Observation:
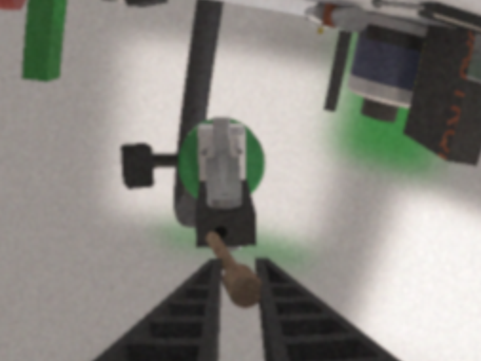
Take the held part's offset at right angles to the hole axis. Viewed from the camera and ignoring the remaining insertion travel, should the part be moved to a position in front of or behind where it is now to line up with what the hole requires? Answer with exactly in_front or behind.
behind
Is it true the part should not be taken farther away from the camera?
No
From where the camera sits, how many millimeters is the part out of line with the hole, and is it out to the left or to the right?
4 mm, to the left
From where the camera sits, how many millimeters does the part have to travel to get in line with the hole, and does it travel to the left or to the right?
4 mm, to the right
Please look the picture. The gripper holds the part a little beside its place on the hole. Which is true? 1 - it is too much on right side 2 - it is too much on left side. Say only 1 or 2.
2
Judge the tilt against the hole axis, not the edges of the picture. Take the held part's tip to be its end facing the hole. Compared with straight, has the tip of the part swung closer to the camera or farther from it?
farther
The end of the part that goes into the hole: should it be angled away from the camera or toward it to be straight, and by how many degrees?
Toward the camera, 10°
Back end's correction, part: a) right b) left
b
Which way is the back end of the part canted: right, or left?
It's canted right.
